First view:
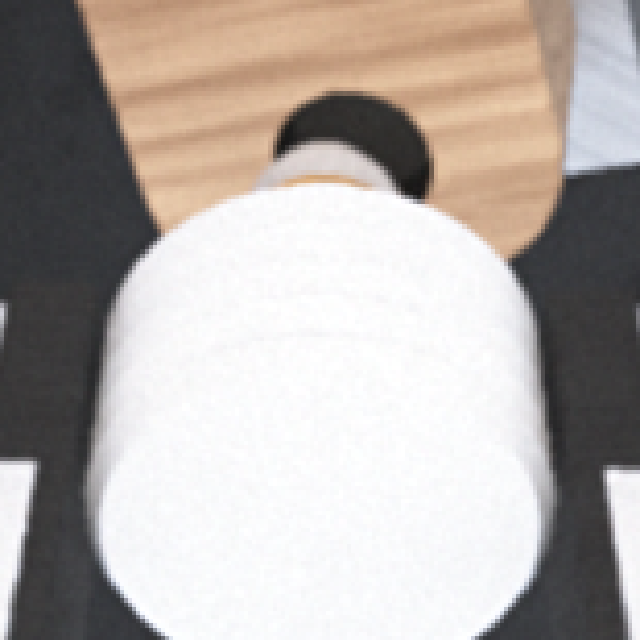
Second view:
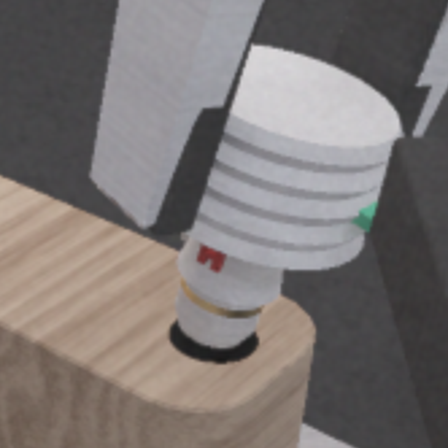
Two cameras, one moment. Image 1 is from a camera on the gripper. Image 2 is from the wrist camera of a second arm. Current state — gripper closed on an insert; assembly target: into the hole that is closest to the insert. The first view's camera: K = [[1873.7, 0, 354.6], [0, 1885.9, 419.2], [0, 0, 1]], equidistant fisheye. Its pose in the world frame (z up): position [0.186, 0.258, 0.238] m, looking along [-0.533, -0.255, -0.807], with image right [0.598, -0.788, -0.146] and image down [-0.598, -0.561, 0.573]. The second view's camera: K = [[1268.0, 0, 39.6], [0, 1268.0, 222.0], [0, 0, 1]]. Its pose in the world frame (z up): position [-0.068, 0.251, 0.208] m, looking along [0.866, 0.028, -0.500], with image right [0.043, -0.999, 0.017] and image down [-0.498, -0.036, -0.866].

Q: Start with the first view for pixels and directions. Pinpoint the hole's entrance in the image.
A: (352, 165)

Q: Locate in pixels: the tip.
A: (324, 192)

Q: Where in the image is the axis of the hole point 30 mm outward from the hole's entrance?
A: (296, 340)

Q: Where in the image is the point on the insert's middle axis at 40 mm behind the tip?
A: (320, 504)

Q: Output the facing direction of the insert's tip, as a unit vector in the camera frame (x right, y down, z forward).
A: [0.00, -0.68, 0.74]

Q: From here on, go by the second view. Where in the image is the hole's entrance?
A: (213, 336)

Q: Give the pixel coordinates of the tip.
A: (210, 327)

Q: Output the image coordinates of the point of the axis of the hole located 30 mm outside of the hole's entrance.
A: (229, 179)

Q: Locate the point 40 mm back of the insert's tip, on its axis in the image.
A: (284, 113)

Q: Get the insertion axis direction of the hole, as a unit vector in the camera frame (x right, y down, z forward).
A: [-0.02, 0.87, 0.50]

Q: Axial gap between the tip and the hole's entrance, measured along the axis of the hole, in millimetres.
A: 3.4 mm

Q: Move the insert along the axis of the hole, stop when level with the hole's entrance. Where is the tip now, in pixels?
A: (208, 344)

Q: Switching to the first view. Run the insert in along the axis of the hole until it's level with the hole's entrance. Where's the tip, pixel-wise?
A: (330, 174)

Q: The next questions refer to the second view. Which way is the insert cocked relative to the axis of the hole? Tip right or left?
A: left

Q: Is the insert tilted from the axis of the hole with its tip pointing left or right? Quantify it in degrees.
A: left, 11°

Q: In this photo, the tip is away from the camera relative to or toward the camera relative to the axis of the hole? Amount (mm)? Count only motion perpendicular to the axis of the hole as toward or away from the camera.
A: toward, 2.3 mm

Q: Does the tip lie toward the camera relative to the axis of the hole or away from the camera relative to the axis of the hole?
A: toward

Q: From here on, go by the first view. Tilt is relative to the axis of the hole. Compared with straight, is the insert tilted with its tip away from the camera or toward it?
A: It's tilted with its tip toward the camera.

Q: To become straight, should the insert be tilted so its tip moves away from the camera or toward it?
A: It should be tilted so its tip moves away from the camera.
